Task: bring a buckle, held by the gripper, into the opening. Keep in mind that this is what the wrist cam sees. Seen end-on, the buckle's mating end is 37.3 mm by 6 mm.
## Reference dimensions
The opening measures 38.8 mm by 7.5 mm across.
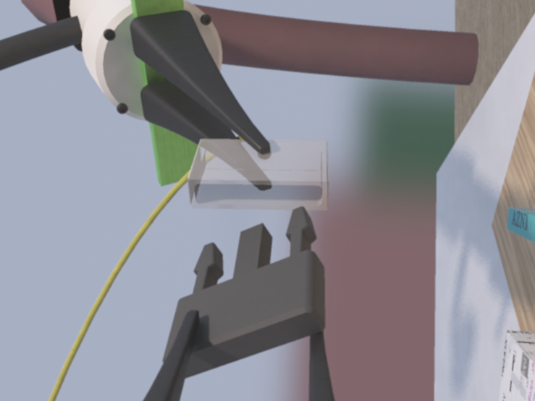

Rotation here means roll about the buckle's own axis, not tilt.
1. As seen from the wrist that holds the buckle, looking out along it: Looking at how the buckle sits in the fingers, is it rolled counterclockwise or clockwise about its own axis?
counterclockwise
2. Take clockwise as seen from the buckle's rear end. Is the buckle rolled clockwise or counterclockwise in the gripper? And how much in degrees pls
27 degrees counterclockwise
